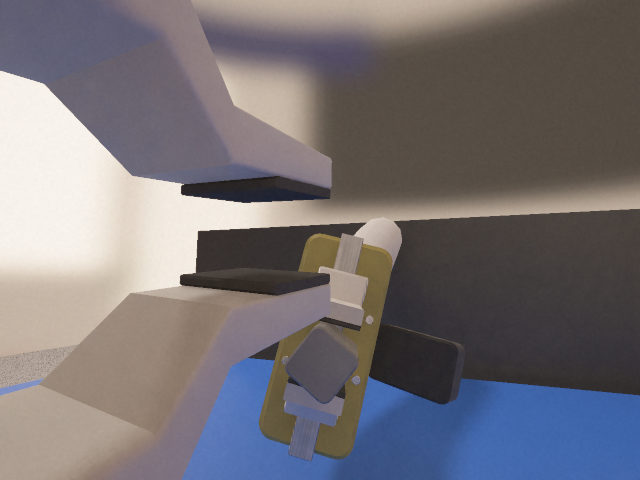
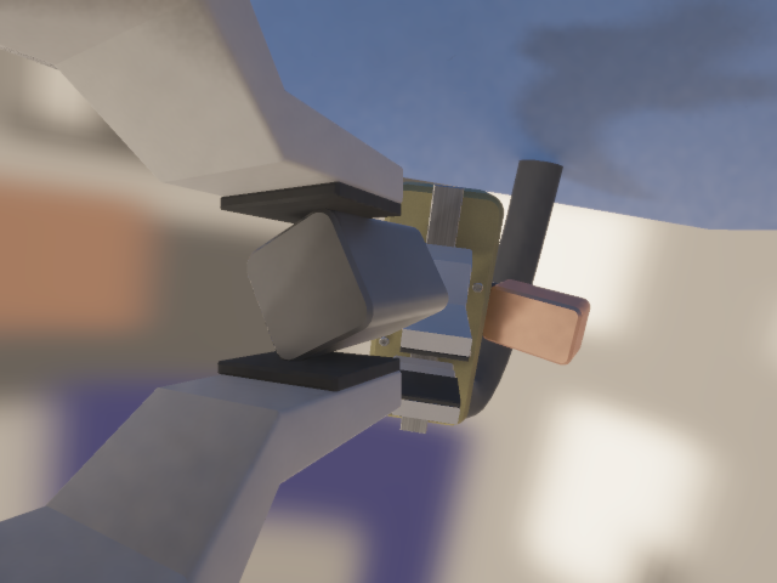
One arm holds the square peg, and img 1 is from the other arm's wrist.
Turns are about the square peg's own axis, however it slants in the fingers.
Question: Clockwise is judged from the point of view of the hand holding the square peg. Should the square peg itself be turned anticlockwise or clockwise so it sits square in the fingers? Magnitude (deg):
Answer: Clockwise, 25°
